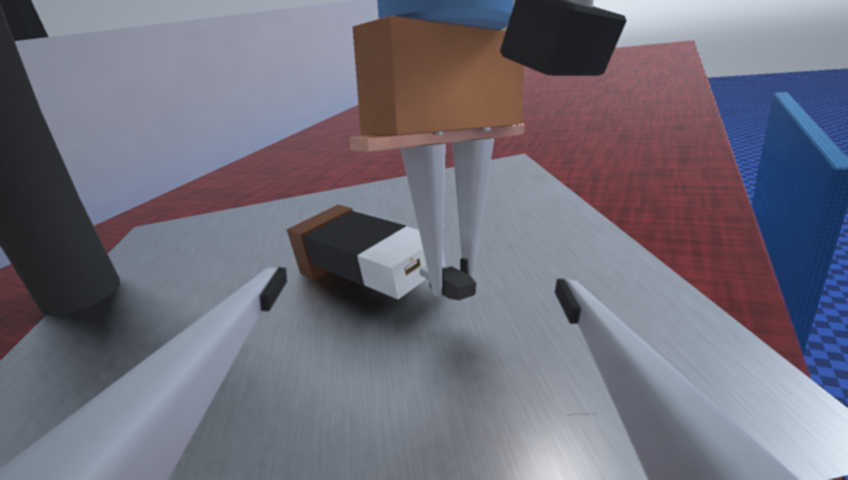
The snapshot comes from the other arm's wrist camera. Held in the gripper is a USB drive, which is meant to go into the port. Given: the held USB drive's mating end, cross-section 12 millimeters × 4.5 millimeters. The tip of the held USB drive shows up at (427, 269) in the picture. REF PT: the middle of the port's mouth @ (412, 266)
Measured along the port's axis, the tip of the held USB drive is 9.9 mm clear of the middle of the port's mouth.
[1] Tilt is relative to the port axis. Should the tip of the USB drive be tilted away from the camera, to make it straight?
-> No
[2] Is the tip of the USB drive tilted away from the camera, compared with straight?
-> Yes
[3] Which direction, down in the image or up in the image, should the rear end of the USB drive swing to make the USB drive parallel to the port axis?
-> Up
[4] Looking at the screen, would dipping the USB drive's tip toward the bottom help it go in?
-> Yes
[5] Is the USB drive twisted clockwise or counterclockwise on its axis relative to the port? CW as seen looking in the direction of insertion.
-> Clockwise
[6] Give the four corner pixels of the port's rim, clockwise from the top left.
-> (404, 268), (419, 258), (420, 265), (406, 275)
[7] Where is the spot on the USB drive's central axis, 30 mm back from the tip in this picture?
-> (461, 288)
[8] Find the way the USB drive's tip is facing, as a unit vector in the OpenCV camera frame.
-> [-0.60, -0.30, 0.74]
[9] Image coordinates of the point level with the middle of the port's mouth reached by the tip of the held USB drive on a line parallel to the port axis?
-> (415, 264)
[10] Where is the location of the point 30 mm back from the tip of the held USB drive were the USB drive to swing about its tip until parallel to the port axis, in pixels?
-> (468, 283)
